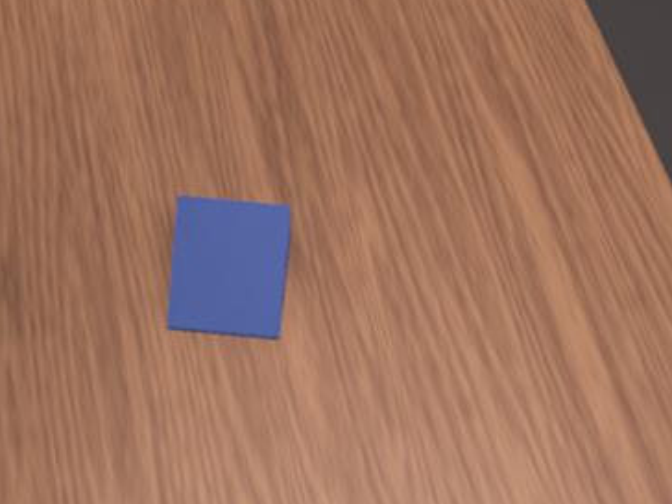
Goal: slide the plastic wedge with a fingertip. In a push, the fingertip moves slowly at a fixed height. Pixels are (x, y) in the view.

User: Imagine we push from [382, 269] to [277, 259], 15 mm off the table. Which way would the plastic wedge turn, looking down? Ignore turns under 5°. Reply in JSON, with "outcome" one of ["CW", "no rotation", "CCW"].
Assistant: {"outcome": "no rotation"}
